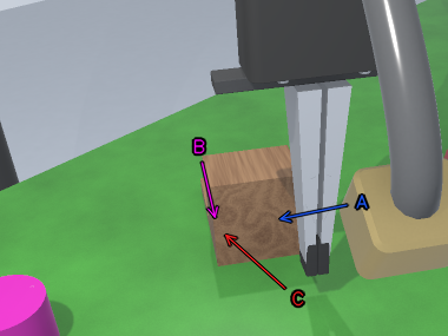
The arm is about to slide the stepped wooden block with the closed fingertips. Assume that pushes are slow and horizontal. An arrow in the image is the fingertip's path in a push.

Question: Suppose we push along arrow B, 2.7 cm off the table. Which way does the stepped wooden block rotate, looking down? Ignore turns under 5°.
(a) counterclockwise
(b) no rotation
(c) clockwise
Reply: a

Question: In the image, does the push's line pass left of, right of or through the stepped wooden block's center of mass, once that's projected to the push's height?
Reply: Left of it

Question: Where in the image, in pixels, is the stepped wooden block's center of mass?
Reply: (250, 203)

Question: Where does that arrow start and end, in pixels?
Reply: From (202, 162) to (214, 216)
